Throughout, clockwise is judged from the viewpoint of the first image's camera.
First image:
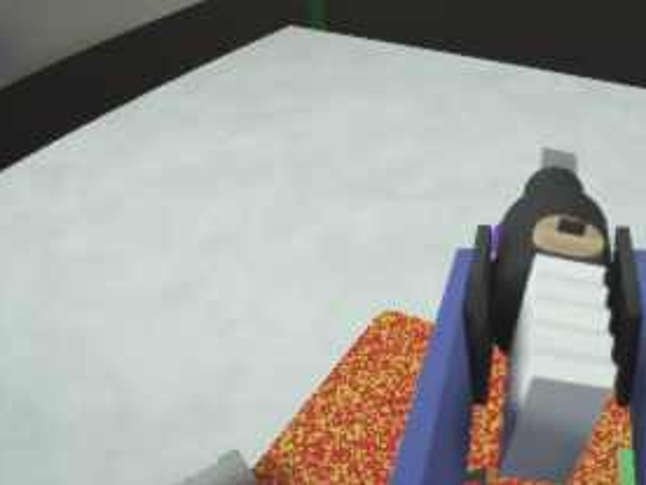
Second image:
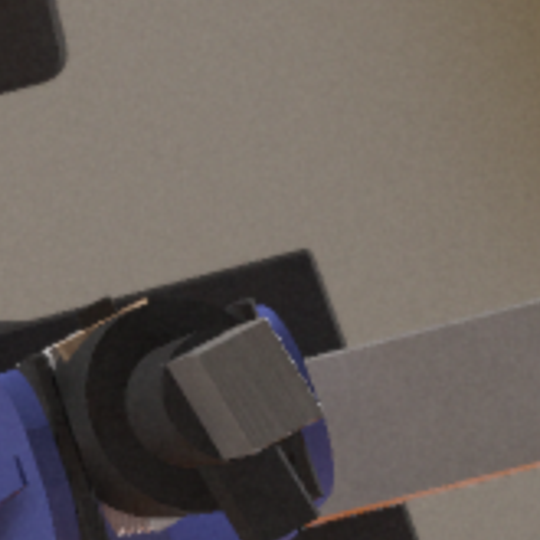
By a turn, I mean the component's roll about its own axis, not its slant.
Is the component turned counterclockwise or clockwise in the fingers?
clockwise

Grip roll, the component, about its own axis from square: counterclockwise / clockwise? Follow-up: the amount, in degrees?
13° clockwise
